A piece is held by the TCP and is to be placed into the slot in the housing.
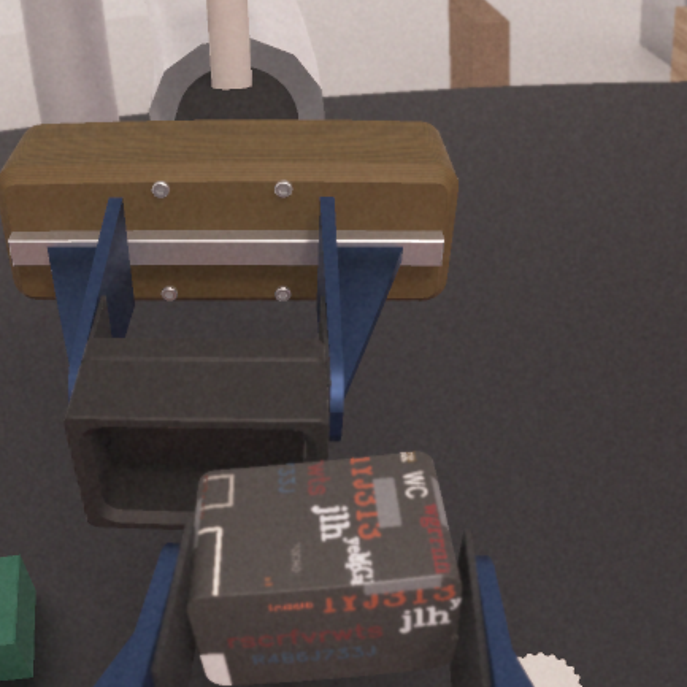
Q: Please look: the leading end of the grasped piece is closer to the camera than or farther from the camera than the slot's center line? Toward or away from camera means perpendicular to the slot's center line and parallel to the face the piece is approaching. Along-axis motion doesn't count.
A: Closer
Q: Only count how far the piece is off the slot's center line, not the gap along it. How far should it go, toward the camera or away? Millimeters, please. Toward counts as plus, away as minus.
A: -8 mm
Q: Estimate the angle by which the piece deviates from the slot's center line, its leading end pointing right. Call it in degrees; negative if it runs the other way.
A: 0
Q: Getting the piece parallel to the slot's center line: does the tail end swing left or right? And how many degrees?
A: 0°
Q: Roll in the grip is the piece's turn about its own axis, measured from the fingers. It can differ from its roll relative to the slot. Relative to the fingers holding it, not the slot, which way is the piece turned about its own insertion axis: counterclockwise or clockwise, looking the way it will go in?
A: Counterclockwise
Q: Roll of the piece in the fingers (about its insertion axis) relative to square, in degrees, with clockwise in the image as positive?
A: -6°
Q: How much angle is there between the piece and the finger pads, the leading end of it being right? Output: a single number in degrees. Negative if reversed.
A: -5
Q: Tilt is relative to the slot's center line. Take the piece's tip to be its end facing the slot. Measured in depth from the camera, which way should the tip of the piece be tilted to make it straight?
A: Toward the camera
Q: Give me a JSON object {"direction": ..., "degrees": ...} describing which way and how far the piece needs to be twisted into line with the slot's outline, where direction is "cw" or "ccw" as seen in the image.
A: {"direction": "cw", "degrees": 6}
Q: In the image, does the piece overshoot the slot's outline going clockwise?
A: No.
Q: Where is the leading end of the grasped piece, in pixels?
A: (319,510)
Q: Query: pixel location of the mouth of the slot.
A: (199,479)
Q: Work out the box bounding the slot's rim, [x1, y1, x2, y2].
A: [86, 433, 307, 520]
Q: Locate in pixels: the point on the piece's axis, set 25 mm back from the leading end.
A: (326,615)
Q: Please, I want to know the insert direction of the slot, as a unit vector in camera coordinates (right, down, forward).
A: [0.01, -0.57, 0.82]
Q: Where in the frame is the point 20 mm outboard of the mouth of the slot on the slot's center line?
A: (191,558)
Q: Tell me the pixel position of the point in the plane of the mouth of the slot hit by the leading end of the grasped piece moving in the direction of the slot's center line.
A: (317,457)
